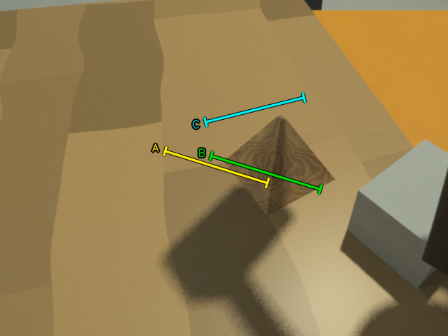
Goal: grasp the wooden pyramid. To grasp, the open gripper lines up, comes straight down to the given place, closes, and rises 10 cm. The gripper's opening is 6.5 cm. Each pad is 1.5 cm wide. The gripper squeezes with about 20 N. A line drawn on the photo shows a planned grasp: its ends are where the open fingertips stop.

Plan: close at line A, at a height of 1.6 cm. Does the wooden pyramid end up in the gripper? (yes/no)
no
